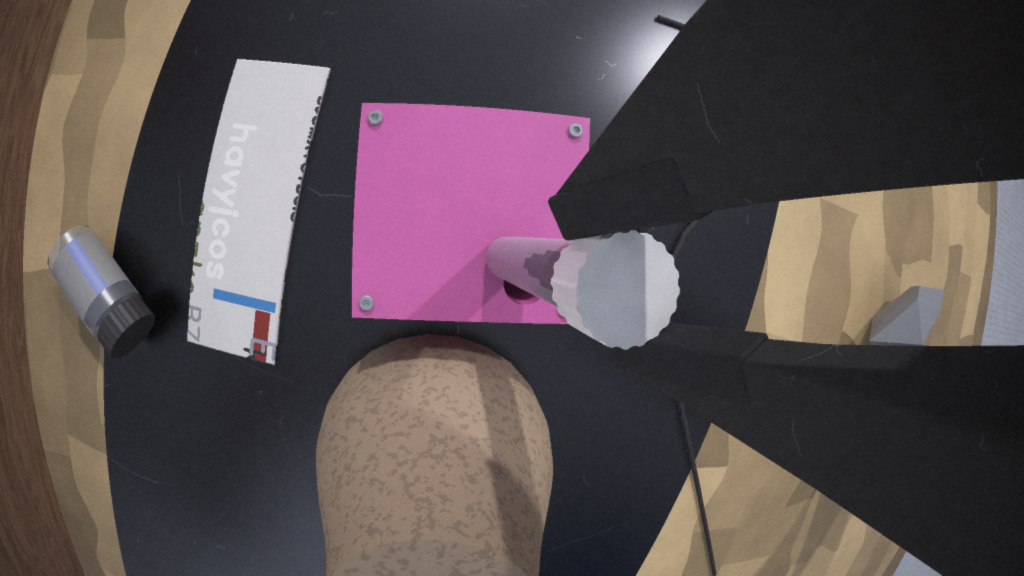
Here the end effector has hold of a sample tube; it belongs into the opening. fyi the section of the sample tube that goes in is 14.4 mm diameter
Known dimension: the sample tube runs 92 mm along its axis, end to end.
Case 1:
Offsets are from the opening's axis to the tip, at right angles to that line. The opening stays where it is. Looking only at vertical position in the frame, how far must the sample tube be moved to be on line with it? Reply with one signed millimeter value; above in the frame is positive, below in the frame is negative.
-9 mm
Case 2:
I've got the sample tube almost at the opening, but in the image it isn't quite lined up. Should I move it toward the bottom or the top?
bottom
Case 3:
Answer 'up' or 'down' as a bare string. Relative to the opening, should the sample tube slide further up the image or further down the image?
down
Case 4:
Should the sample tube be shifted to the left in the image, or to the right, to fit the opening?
It should be shifted to the right.
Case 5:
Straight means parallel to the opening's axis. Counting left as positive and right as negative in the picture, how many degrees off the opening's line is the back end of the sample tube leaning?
-4°
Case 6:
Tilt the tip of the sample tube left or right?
Right
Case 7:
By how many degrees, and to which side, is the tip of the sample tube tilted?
4° to the left
